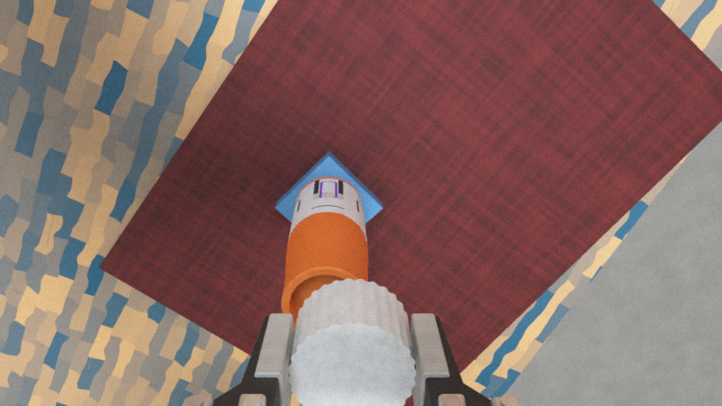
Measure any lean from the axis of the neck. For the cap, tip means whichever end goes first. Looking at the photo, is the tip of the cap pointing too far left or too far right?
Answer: It's pointing too far right.
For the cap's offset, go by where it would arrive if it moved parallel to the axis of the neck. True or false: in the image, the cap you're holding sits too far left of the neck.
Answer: False
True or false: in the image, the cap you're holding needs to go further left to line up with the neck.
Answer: True
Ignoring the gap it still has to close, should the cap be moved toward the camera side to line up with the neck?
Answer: No
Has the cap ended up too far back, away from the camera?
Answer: No
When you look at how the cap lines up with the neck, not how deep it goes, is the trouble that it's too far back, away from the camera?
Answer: No
